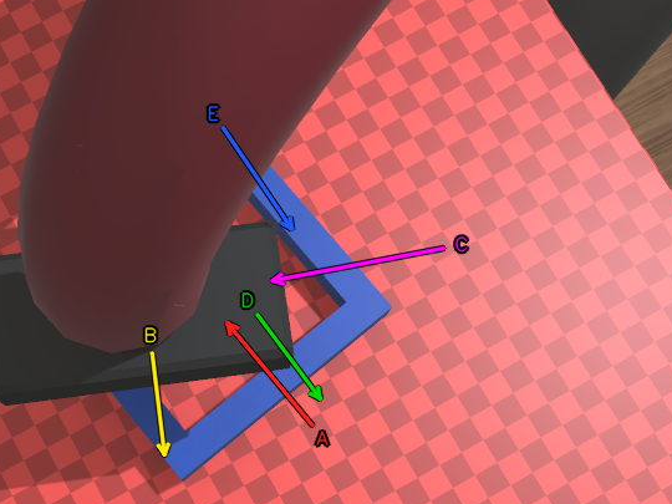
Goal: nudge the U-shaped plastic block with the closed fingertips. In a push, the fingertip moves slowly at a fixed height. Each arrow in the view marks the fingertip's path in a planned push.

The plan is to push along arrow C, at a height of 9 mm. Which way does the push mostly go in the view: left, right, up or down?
left

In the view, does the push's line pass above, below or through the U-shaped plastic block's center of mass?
Above it

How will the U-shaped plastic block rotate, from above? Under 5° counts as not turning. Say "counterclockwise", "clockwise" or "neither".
counterclockwise
